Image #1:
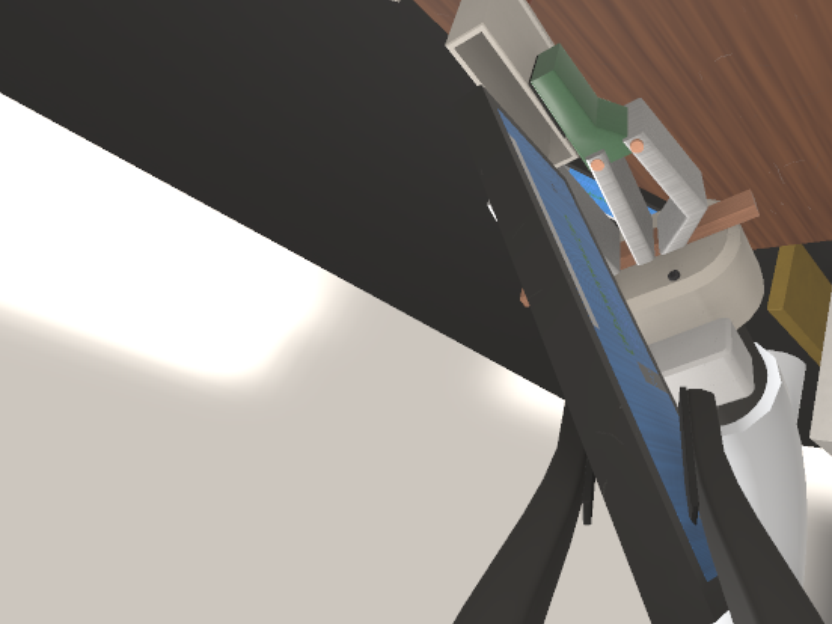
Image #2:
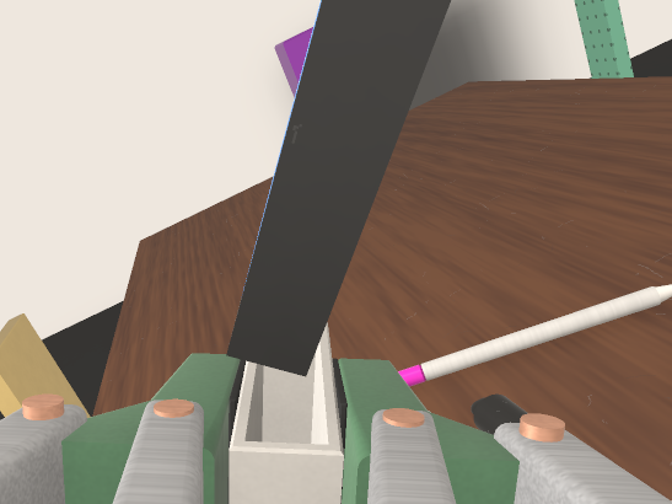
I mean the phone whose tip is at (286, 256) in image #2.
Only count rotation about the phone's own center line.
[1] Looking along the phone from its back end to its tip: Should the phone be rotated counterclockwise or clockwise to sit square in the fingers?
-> clockwise
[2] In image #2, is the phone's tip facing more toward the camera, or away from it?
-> away
